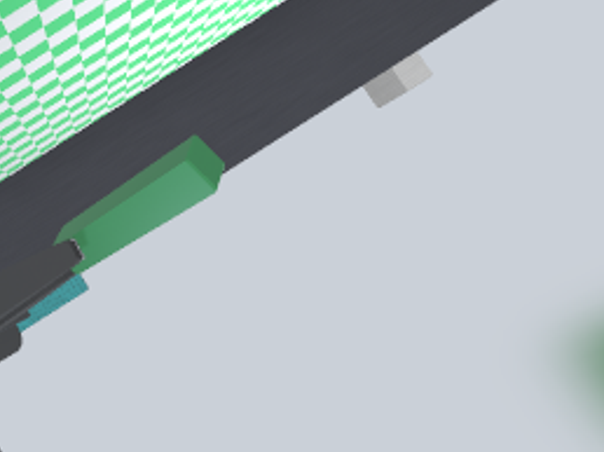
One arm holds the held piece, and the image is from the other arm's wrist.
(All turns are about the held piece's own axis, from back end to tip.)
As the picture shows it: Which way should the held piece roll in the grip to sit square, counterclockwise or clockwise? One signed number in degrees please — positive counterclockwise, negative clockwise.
-28
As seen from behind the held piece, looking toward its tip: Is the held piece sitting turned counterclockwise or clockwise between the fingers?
Clockwise
